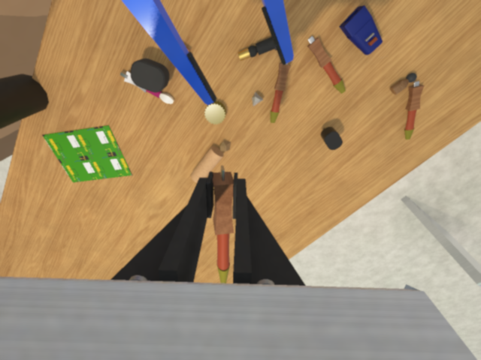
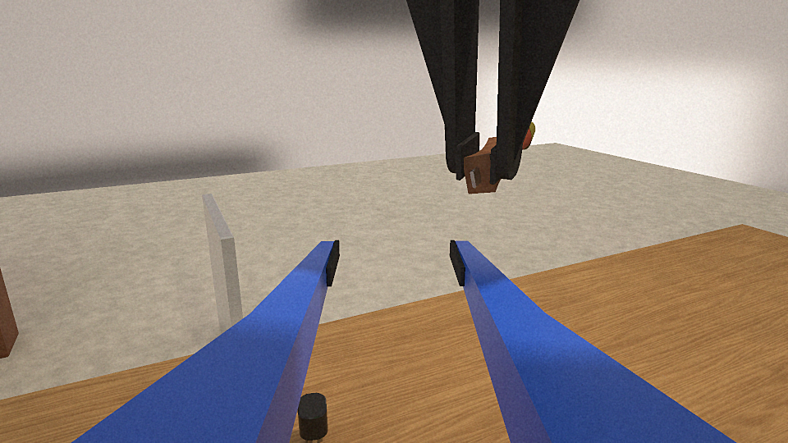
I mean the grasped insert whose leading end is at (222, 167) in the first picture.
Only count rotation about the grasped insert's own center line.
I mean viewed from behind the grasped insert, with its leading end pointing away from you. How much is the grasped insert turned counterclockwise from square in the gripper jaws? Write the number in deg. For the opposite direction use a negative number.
-12
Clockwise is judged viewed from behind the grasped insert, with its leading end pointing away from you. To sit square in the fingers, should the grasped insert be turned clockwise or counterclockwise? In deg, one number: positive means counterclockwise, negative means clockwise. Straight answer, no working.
+12
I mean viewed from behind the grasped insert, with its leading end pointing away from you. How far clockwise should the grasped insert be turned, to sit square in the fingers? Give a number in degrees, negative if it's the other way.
-12
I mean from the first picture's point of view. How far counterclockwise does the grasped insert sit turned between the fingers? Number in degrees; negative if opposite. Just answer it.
+12
